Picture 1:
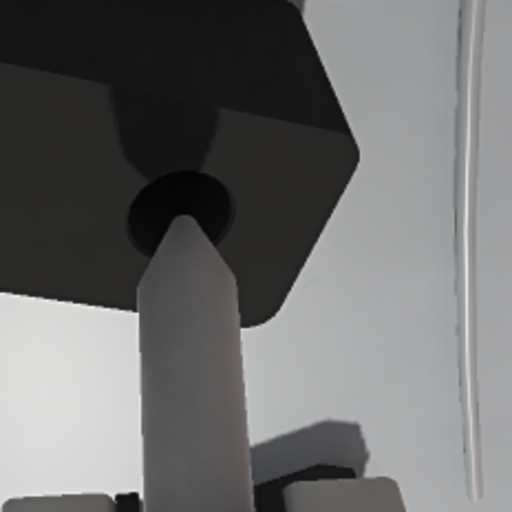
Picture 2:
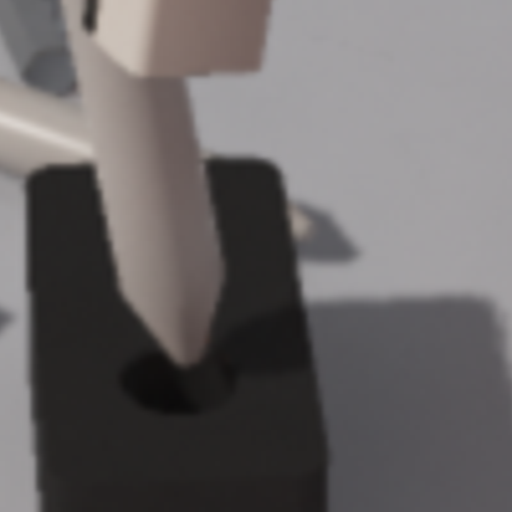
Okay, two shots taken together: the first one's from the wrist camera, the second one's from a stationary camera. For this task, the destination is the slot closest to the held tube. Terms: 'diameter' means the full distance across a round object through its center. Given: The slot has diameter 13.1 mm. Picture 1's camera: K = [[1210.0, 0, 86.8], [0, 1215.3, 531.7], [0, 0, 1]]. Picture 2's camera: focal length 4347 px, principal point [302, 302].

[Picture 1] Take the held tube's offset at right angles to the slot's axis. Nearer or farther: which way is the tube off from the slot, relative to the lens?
Nearer

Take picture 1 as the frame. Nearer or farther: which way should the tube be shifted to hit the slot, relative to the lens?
Farther

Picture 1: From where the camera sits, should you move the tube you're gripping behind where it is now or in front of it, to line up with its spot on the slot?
Behind

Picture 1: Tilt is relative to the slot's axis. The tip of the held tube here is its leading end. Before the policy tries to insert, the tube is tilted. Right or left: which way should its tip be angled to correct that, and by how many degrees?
Left, 9 degrees

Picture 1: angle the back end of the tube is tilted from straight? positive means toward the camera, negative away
-5°

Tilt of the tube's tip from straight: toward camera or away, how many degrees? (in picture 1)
Toward, 5°

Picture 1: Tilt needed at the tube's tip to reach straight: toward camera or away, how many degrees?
Away, 5°
